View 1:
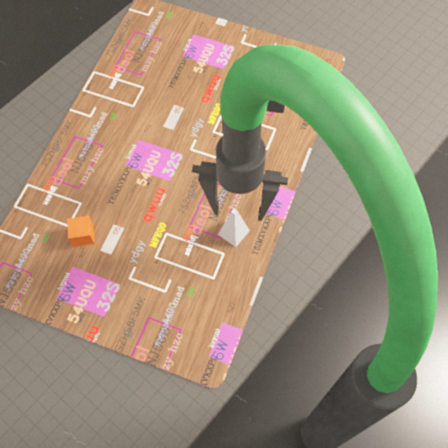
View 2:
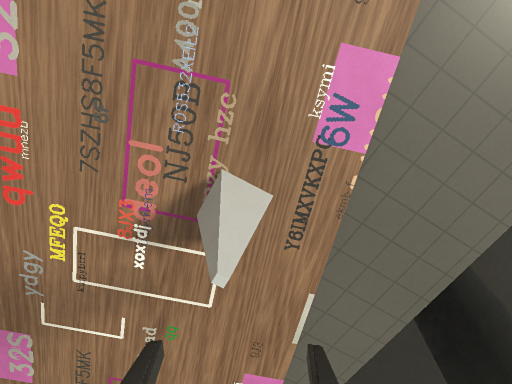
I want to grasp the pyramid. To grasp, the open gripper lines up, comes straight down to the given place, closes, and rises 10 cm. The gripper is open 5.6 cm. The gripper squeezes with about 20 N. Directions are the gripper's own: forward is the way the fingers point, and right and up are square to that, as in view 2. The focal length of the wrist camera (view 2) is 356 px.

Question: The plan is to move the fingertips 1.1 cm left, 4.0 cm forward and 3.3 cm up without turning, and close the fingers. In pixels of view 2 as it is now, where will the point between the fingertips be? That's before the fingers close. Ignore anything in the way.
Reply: [217, 223]

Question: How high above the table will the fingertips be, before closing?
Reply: 5.4 cm

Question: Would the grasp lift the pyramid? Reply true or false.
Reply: false
